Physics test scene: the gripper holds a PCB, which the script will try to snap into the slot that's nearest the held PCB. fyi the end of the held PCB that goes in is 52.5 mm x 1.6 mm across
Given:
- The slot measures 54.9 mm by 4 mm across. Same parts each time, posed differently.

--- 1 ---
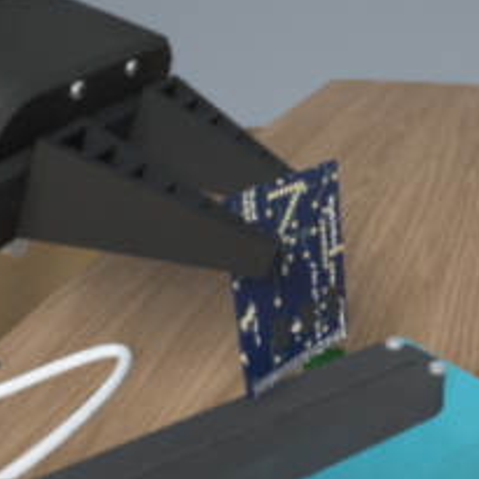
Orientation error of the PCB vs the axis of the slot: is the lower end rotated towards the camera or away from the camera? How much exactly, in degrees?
towards, 4.0°
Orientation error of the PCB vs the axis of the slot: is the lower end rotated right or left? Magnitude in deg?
right, 2.4°
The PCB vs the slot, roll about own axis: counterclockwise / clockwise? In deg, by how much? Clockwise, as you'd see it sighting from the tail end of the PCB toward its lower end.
counterclockwise, 19.7°
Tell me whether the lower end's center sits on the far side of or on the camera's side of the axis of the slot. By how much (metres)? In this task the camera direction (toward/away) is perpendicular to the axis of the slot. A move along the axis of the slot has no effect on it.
far side, 0.0053 m
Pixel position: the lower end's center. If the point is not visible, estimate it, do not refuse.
(301, 364)
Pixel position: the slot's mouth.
(351, 387)
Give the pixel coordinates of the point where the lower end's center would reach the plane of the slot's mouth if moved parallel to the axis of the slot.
(302, 380)

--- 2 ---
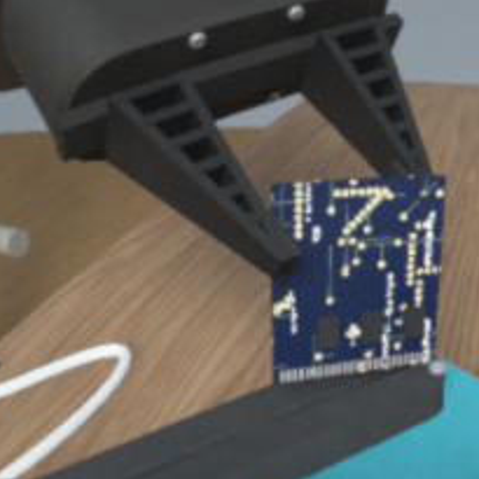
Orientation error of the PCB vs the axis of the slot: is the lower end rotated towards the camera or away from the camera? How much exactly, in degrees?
towards, 4.3°
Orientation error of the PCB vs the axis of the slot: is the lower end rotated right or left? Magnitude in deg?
left, 2.5°
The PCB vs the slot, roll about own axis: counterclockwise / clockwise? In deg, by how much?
clockwise, 17.1°
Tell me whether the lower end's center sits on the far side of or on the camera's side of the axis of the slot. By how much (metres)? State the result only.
camera's side, 0.0028 m
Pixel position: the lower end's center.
(355, 371)
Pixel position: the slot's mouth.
(351, 387)
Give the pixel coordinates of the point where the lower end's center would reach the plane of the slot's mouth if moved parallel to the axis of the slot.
(356, 391)

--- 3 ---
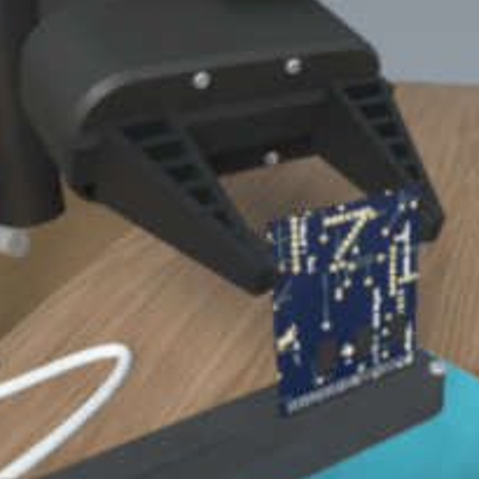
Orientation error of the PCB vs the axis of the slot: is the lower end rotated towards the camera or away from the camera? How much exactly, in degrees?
0.0°
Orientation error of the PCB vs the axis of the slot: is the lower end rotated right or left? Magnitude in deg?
0.0°
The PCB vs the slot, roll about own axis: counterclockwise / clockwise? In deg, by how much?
0.0°
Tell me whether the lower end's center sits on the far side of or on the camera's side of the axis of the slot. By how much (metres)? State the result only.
0.0000 m
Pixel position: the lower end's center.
(351, 386)
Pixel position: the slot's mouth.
(351, 387)
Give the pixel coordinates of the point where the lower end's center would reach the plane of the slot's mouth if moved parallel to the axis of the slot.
(351, 387)

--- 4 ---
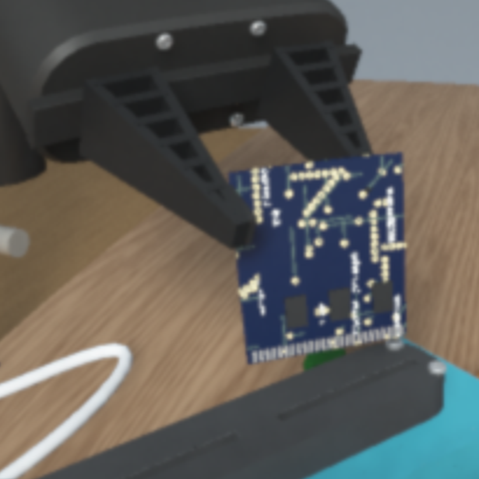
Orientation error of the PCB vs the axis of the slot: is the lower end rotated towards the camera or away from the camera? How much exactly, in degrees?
towards, 3.1°
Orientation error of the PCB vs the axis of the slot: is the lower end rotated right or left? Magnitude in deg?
right, 1.5°
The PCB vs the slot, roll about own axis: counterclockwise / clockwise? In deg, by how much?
clockwise, 19.2°
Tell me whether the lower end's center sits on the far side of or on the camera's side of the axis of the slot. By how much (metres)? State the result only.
far side, 0.0069 m
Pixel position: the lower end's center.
(328, 348)
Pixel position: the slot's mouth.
(351, 387)
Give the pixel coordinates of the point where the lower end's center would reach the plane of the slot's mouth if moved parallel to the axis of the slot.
(329, 376)

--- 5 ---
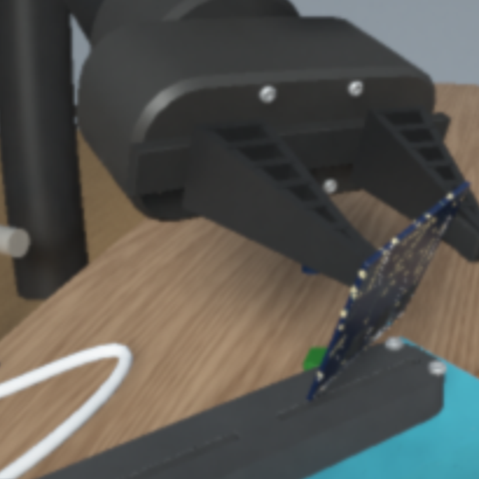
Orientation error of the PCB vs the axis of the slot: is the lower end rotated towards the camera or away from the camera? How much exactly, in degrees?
away, 23.5°
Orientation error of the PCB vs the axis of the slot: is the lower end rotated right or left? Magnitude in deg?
left, 16.8°
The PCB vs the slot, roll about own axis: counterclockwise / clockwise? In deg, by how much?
counterclockwise, 19.0°
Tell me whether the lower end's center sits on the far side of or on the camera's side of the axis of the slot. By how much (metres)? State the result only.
far side, 0.0066 m
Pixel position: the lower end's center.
(358, 353)
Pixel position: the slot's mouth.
(351, 387)
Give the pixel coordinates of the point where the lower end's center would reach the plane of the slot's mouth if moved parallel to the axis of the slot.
(358, 376)
